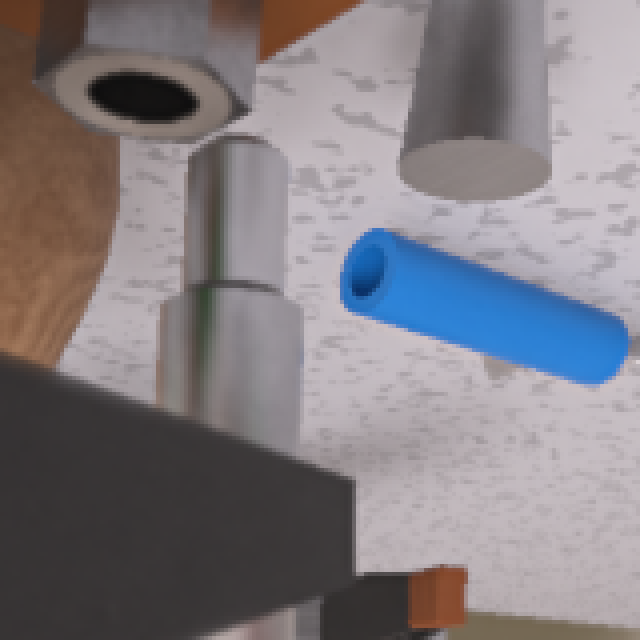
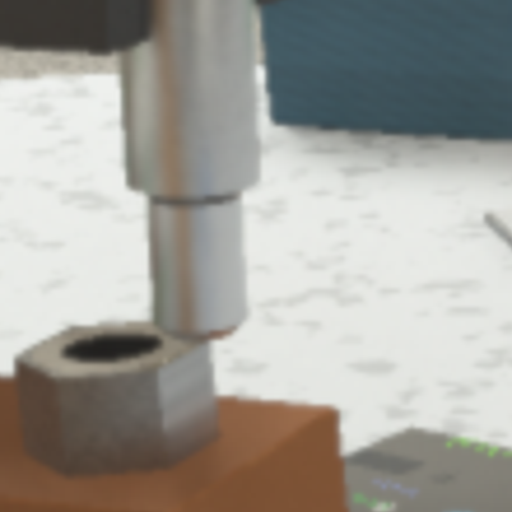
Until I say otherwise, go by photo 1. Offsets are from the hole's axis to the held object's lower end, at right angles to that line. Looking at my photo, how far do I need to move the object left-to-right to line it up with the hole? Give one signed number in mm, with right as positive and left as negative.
-8 mm
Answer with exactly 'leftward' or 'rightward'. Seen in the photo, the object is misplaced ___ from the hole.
rightward
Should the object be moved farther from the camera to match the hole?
No
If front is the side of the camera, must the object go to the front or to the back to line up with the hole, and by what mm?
To the front, 4 mm.
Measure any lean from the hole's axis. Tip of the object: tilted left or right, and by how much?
Left by 3°
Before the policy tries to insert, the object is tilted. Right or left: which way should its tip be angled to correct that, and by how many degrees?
Right, 3 degrees
